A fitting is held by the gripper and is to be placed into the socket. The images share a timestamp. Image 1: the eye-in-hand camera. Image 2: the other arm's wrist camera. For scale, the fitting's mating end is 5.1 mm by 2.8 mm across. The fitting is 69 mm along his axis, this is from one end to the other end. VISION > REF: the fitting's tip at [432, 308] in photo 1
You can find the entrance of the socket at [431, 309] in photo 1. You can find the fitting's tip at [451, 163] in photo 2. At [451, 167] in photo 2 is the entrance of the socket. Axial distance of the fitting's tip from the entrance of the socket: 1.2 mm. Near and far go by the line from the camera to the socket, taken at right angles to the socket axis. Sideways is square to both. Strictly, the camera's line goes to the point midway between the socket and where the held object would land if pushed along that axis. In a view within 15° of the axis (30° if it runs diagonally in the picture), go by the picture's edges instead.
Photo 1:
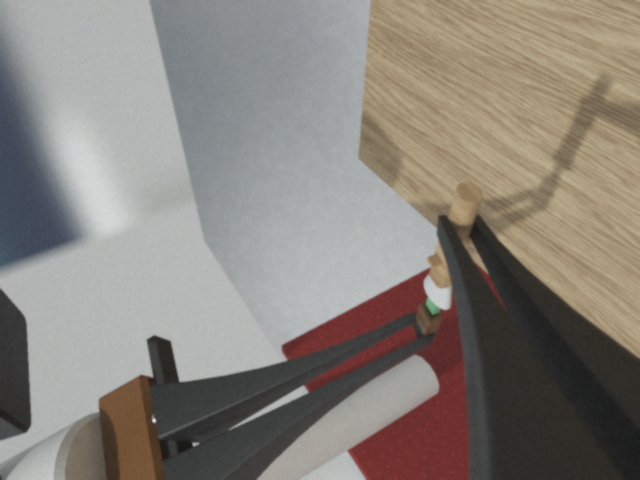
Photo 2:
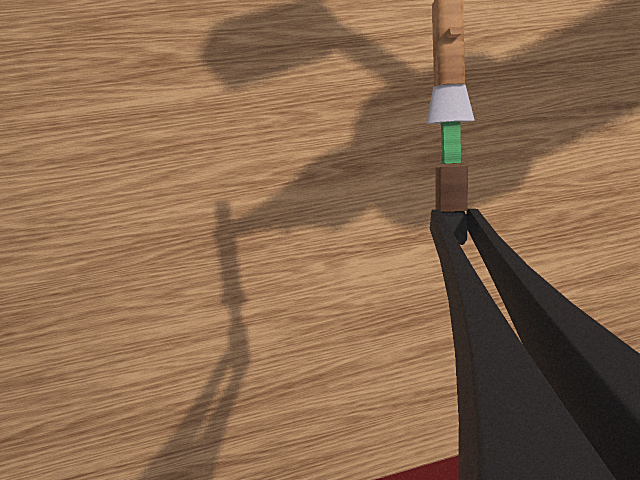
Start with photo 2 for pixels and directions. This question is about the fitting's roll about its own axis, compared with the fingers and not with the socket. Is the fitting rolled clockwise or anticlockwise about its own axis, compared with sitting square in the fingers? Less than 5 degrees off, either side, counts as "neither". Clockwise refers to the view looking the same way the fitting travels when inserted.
Anticlockwise

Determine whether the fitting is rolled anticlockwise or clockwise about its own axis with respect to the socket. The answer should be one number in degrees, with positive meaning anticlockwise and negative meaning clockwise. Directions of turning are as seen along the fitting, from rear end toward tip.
3

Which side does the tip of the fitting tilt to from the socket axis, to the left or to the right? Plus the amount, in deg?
2 degrees right

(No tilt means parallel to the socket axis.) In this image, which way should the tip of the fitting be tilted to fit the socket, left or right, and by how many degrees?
Left, 2 degrees
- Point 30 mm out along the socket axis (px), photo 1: [446, 271]
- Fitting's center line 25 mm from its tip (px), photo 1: [443, 274]
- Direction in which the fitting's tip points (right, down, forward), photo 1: [0.03, 0.58, 0.81]
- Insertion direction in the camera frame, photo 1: [0.02, 0.56, 0.83]
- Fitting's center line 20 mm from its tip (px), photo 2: [449, 96]
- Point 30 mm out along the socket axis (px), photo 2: [452, 66]
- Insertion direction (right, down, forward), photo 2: [0.02, 0.99, 0.12]
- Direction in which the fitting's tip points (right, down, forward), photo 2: [0.06, 0.99, 0.12]
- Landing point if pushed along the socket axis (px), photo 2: [451, 167]
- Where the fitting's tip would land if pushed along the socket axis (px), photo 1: [431, 309]

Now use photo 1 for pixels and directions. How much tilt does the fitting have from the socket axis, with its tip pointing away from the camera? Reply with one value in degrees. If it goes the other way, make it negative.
-1
